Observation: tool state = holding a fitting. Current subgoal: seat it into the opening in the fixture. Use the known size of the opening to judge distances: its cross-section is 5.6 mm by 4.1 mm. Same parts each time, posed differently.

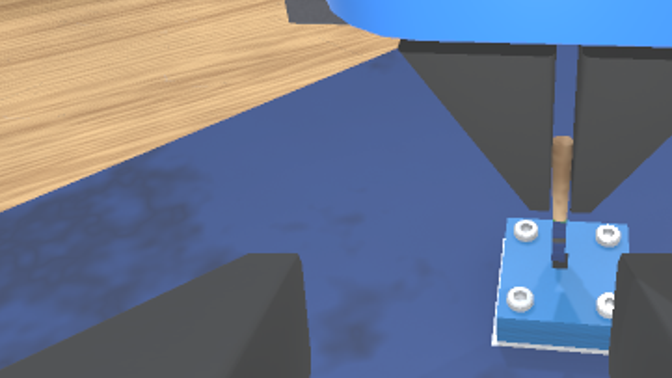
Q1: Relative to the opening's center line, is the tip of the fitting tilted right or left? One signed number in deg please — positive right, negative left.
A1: 1

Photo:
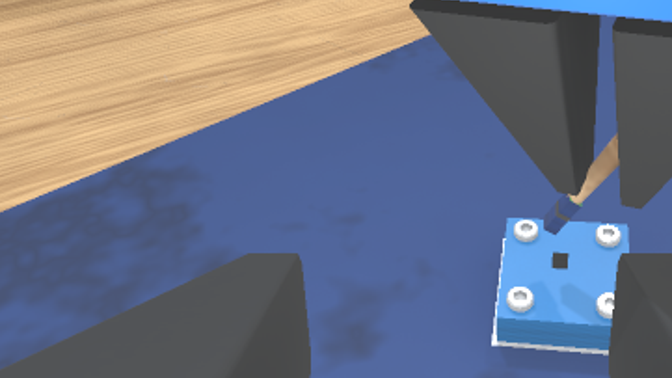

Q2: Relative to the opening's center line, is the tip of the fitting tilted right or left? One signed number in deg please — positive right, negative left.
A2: -32
